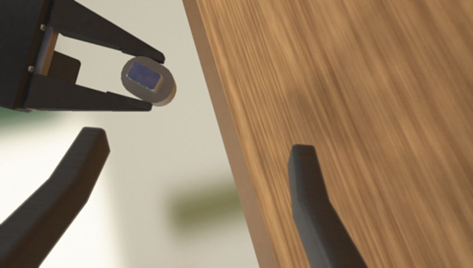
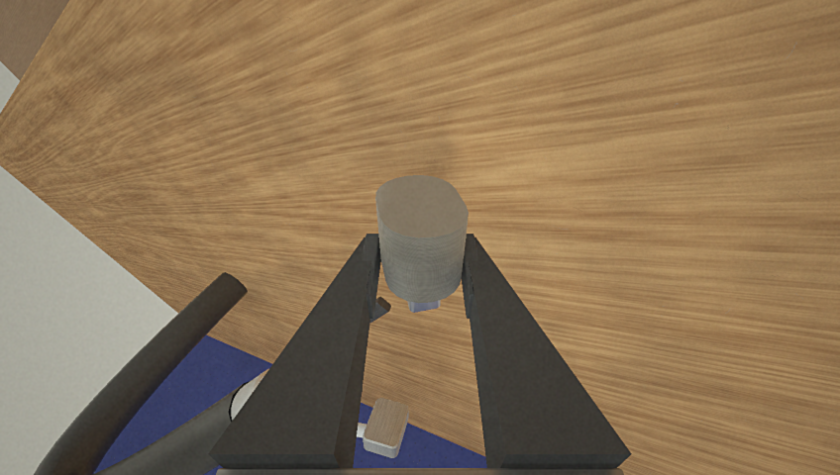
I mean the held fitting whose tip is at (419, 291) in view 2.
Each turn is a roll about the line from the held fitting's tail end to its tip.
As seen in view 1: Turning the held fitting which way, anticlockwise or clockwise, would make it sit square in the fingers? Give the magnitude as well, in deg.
13° anticlockwise
